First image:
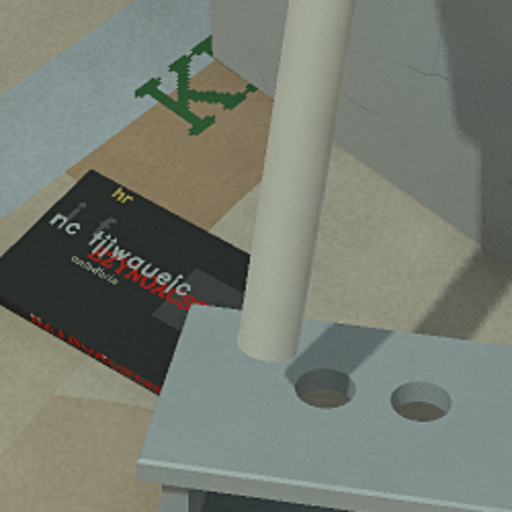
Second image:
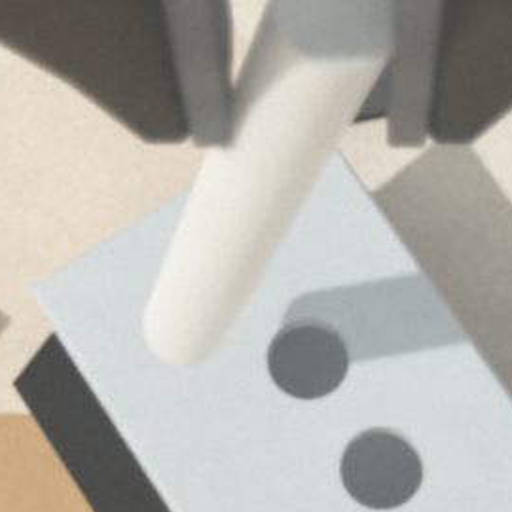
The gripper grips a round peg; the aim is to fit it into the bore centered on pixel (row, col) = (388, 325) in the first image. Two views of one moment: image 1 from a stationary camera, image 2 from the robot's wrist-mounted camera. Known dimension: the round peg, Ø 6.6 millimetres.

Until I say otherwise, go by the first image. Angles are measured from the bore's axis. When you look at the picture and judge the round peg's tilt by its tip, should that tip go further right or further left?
The tip should go further right.

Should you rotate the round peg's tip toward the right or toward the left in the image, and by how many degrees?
Toward the right, 6°

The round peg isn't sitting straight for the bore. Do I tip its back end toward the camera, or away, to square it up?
Toward

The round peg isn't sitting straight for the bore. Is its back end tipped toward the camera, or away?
Away

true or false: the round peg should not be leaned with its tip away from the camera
false

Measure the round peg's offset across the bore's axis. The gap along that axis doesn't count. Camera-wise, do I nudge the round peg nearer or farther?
farther

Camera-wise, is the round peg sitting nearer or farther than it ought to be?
nearer

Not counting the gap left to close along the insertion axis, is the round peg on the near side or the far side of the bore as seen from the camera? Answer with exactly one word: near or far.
near

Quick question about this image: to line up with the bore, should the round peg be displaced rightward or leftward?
It should be displaced rightward.

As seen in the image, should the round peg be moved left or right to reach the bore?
Right
